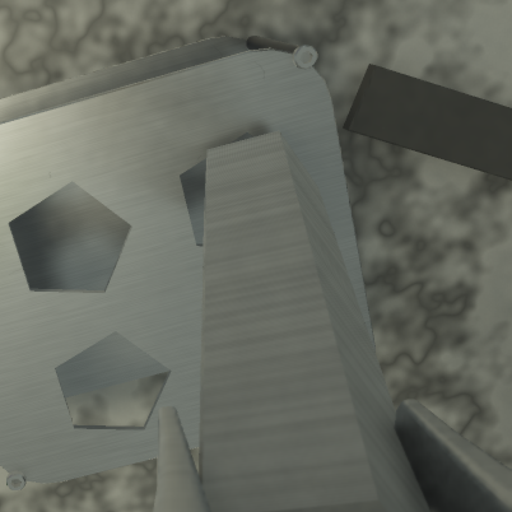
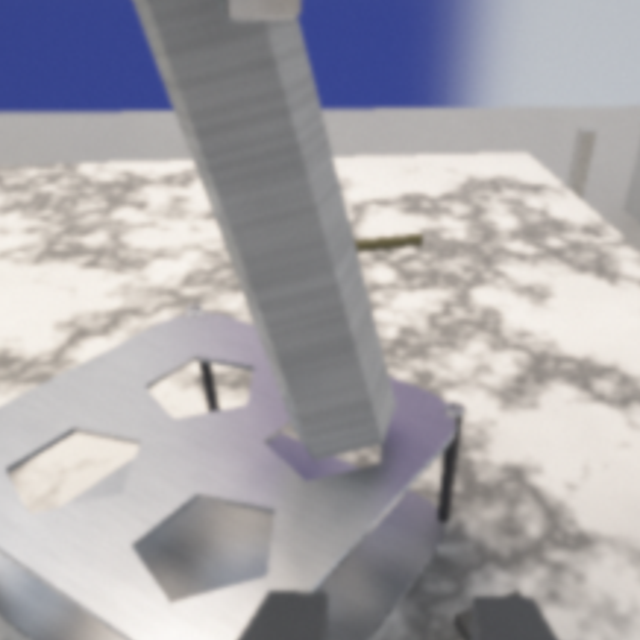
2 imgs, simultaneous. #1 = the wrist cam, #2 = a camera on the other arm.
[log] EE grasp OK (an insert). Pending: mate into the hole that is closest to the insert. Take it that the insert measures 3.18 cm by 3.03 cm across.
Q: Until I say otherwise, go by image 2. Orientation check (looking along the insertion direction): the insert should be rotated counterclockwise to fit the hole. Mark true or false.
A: True

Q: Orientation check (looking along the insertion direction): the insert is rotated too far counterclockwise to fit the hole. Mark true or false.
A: False

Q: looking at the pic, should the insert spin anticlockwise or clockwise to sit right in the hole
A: anticlockwise

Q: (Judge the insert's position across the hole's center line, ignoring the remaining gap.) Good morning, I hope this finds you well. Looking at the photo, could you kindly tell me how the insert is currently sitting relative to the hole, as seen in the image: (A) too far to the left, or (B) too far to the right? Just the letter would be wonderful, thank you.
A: B

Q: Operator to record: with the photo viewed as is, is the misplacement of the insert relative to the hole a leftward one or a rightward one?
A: Rightward

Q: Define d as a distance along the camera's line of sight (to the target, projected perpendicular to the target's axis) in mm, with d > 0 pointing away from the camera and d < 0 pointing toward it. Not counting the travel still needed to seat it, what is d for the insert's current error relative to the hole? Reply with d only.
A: 1

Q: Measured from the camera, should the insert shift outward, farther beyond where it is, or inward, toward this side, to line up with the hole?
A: Inward

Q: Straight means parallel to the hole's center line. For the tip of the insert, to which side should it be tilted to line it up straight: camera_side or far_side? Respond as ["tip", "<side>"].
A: ["tip", "far_side"]

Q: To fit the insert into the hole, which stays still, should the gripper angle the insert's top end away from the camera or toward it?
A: Angle the top end 5 degrees toward the camera.

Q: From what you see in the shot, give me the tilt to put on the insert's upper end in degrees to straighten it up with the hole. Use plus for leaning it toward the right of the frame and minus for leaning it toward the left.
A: 13°
